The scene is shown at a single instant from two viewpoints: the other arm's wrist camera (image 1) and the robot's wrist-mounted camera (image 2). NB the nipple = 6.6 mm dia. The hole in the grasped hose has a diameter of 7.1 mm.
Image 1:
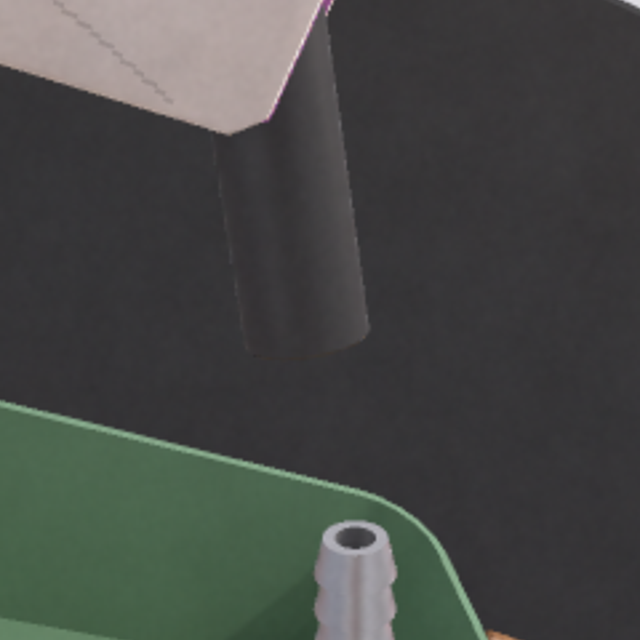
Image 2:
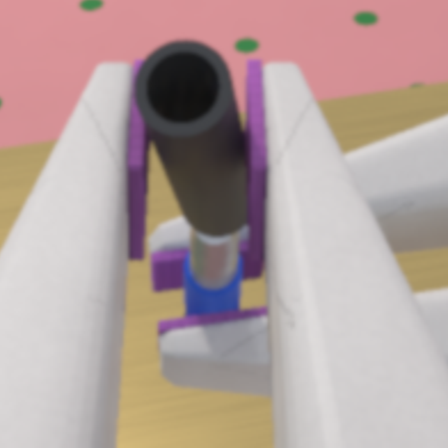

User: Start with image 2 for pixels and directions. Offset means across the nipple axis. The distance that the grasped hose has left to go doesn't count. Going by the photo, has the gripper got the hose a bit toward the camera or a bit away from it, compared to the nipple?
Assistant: A bit toward the camera, 3.7 mm.
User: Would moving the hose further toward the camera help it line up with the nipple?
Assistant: No
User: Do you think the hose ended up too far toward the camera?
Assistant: Yes
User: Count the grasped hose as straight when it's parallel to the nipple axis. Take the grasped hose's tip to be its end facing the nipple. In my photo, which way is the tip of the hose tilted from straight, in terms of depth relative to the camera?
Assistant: Away from the camera
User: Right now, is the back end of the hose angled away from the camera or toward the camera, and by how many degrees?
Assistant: Toward the camera, 9.0 degrees
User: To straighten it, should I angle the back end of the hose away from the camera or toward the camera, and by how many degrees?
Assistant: Away from the camera, 9.0 degrees
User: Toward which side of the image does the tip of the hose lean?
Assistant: Right
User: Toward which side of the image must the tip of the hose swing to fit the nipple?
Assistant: Left
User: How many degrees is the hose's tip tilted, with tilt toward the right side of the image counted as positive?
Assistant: 5.4°
